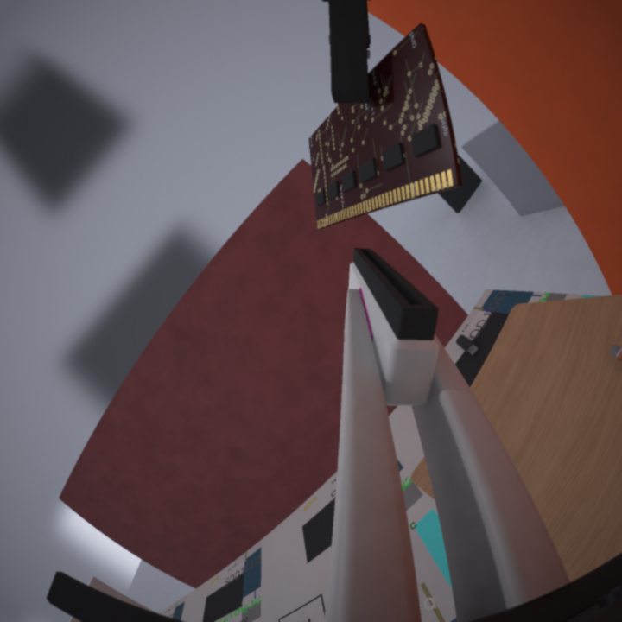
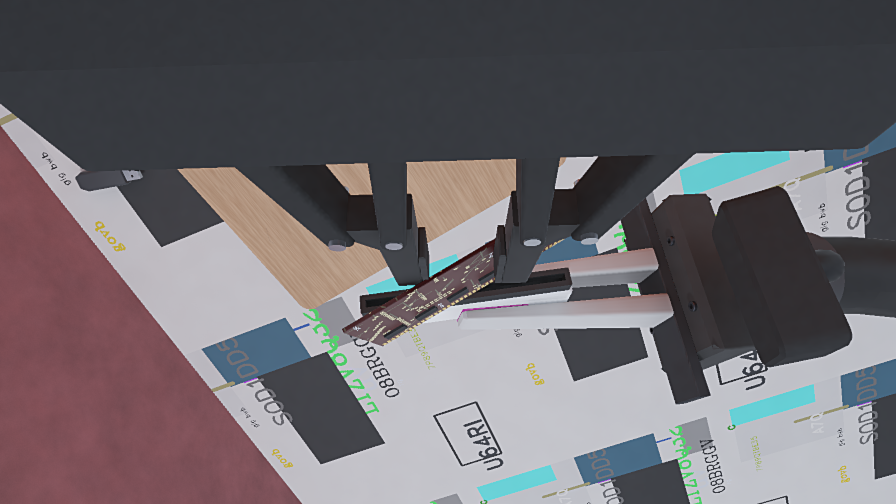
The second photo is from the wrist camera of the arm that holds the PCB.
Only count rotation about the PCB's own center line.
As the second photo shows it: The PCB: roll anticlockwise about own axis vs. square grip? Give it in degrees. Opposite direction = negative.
28
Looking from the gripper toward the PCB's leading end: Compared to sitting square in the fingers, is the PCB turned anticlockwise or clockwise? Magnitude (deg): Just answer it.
anticlockwise, 28°
